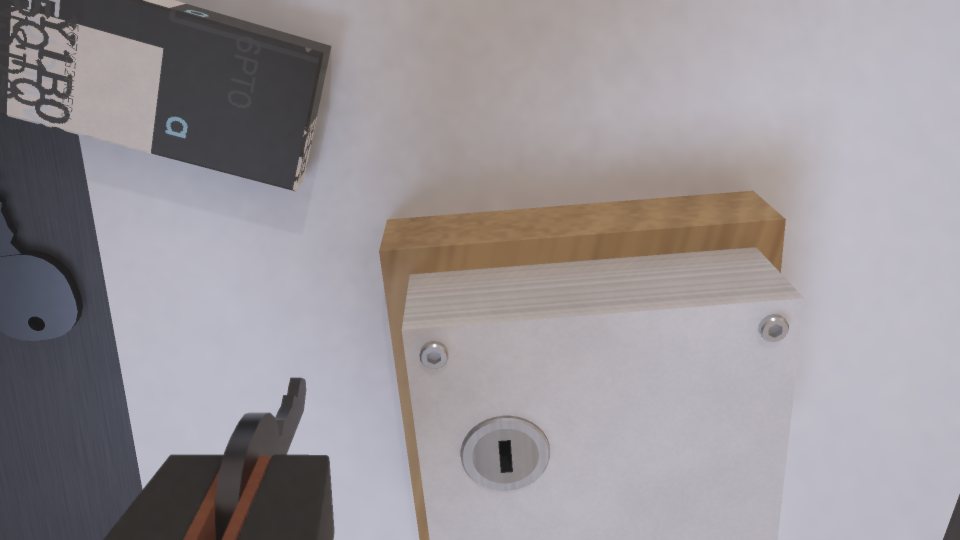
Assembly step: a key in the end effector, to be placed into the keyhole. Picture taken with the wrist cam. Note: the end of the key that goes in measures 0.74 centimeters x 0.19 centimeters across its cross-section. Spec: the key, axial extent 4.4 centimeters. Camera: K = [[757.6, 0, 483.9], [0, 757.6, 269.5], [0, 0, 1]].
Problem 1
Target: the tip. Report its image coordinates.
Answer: (300, 384)

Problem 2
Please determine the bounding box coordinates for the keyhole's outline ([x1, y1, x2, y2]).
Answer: [498, 439, 513, 472]

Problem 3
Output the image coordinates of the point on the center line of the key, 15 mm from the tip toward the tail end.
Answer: (281, 429)

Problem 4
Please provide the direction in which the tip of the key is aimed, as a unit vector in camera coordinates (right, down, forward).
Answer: [-0.02, -0.35, 0.94]

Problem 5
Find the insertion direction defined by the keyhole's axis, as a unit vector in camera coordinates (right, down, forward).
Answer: [-0.03, -0.41, 0.91]

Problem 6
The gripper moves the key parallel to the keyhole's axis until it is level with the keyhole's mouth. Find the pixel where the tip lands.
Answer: (303, 375)

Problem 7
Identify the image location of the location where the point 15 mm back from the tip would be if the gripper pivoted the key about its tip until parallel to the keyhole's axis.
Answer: (283, 433)

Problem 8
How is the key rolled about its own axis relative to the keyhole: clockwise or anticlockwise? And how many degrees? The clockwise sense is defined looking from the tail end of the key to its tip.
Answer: 5.1° clockwise

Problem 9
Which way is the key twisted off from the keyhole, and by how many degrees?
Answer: Clockwise, 5.1°

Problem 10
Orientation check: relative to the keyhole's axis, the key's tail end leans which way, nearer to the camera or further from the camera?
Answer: nearer

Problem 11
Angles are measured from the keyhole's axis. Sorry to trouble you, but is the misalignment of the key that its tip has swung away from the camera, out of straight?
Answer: Yes

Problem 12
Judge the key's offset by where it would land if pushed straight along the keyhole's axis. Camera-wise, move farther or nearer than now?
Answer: Farther

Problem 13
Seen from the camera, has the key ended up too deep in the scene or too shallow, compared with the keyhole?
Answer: Too shallow

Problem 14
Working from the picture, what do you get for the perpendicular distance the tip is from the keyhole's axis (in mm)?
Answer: 43
